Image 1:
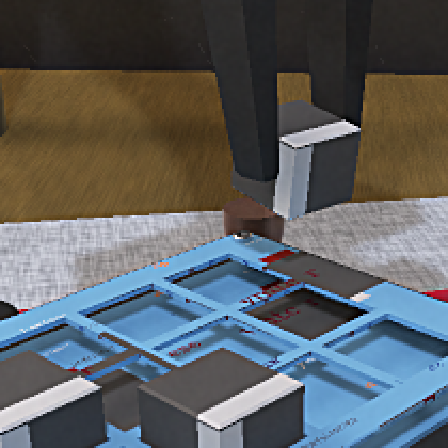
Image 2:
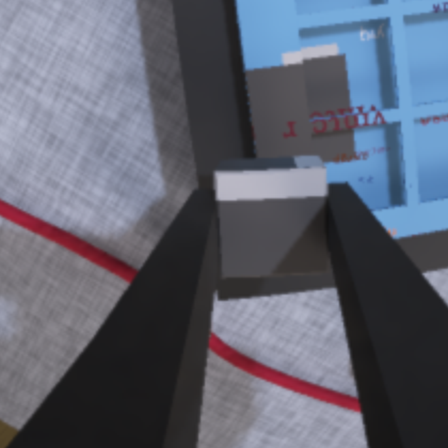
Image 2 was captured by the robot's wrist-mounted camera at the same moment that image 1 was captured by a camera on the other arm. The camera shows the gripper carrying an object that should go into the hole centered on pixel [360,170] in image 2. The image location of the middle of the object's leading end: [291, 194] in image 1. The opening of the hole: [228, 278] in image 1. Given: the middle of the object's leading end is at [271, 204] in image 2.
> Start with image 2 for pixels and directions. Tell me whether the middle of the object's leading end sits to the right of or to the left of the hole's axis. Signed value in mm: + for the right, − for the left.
-24.1
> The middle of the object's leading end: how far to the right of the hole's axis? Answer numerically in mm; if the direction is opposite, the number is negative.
-24.1
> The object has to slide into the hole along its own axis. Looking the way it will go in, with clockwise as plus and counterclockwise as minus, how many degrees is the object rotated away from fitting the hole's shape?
+5°
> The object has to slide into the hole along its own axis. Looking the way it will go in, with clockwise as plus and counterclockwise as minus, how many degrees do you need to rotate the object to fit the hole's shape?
-5°
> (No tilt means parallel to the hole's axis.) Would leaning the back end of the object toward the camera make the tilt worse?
Yes
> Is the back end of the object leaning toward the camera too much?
Yes
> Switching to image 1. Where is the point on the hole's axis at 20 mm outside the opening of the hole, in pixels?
[226, 205]
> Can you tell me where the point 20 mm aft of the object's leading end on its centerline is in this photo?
[298, 123]
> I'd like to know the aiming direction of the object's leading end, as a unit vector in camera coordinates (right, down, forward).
[-0.10, 0.79, 0.60]
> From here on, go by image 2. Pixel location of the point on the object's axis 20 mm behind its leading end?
[272, 224]
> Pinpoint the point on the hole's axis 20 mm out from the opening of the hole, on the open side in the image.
[374, 194]
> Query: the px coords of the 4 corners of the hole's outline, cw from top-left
[310, 133], [400, 120], [406, 205], [320, 218]
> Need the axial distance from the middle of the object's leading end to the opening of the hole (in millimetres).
16.6 mm
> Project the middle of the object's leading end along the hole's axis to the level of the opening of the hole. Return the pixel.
[270, 183]
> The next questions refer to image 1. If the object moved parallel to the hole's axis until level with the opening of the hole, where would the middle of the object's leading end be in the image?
[291, 252]
